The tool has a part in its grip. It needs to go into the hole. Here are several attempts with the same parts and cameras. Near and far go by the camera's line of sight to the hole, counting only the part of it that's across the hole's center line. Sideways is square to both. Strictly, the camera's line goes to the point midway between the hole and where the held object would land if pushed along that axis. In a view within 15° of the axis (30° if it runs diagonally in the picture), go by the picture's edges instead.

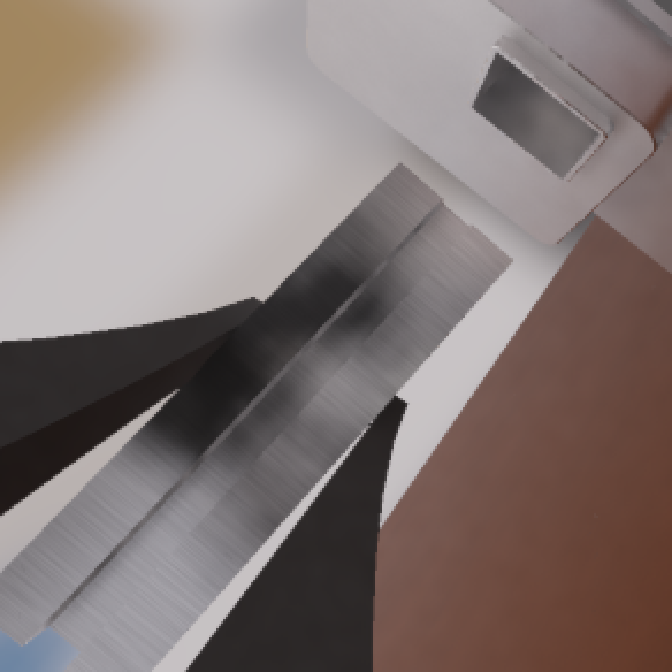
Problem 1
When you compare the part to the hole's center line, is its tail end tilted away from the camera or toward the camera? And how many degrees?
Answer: away, 15°
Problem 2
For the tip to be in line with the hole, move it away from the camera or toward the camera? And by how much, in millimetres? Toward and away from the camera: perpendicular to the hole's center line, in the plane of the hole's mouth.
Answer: away, 5.7 mm
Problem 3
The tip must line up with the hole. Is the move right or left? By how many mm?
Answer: left, 1.9 mm

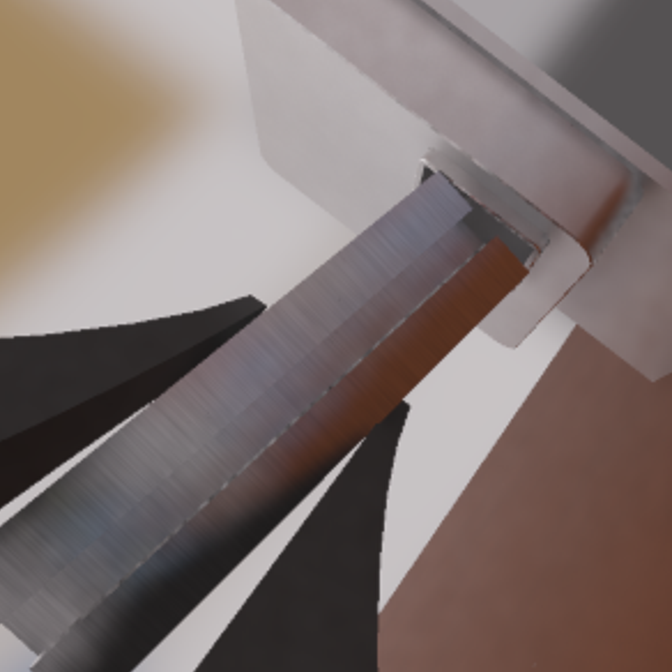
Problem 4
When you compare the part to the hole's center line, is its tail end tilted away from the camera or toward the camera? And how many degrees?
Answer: toward, 1°
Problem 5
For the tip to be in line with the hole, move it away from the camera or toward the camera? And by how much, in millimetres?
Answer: toward, 0.2 mm

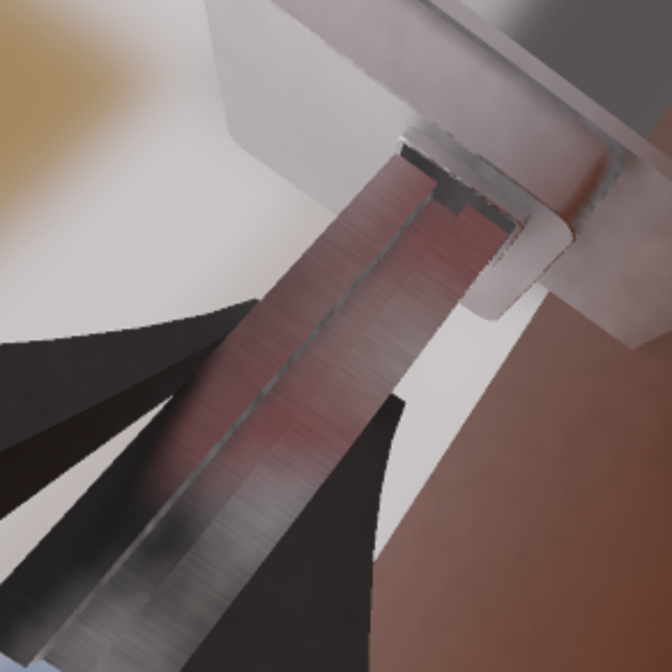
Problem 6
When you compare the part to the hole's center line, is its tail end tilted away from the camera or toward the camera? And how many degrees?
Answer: 0°
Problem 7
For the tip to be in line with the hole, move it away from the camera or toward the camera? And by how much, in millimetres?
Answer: 0.0 mm
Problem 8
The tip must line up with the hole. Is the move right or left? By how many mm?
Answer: 0.0 mm

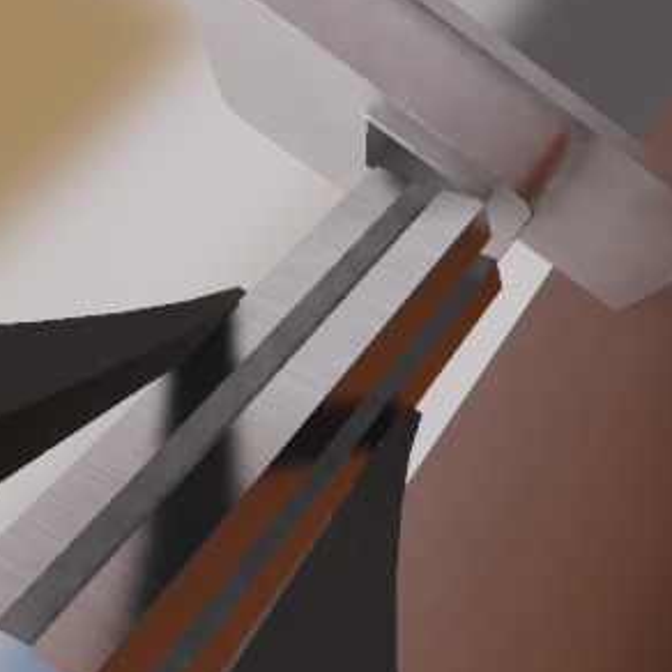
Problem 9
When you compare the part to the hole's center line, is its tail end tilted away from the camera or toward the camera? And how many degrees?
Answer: toward, 14°
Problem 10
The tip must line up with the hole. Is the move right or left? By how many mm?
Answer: left, 11.6 mm

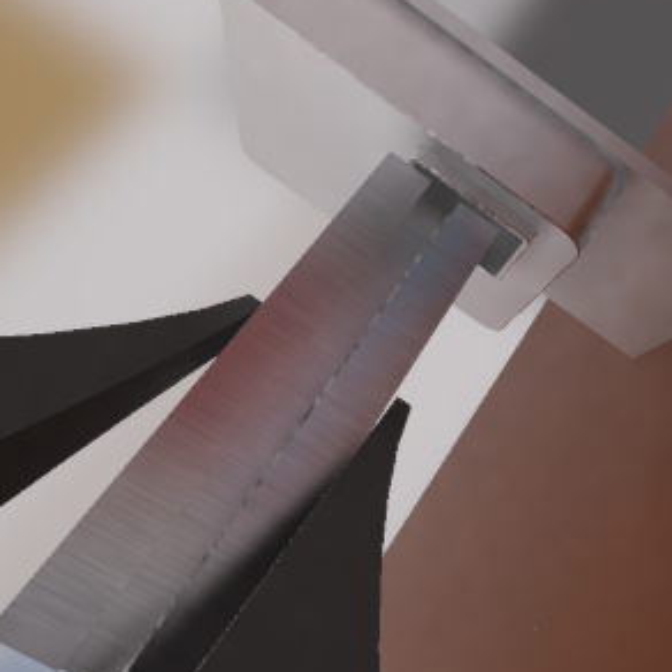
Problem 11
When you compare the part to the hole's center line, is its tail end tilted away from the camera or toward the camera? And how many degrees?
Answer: toward, 9°
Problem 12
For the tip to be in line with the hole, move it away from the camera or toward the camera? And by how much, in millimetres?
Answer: away, 0.1 mm
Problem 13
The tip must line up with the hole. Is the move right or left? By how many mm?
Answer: right, 7.5 mm

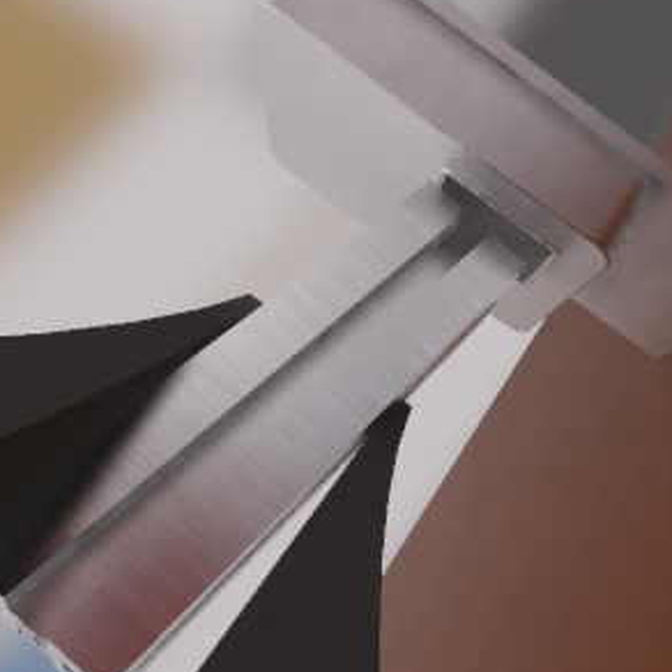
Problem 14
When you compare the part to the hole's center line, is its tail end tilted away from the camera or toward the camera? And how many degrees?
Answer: toward, 17°
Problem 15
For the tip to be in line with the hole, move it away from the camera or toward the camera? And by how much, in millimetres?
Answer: toward, 3.7 mm
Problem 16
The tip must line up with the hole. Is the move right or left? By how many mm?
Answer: right, 2.6 mm

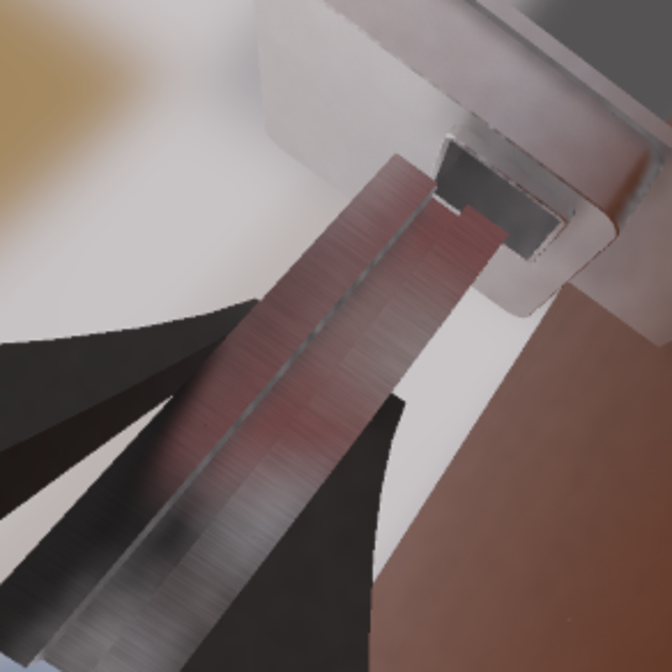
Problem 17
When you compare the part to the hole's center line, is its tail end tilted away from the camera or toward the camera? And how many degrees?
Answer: 0°
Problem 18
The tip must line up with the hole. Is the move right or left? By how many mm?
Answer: right, 7.3 mm

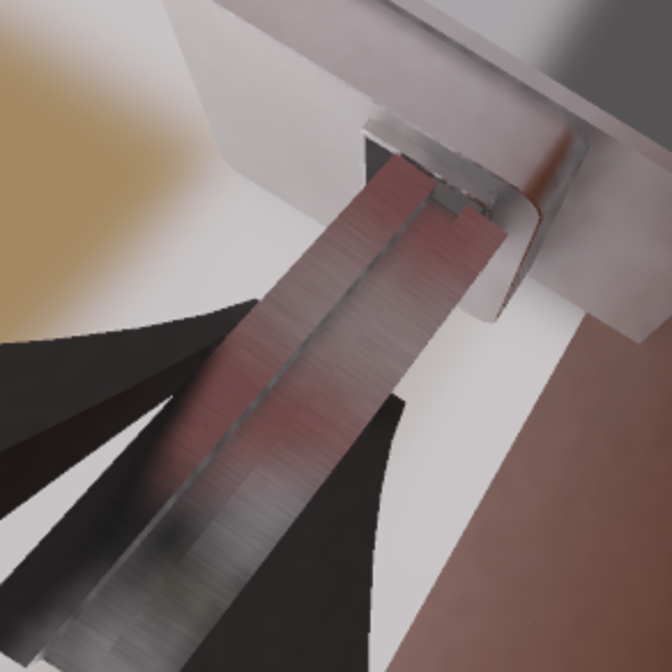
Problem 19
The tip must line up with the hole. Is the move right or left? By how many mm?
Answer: left, 6.3 mm
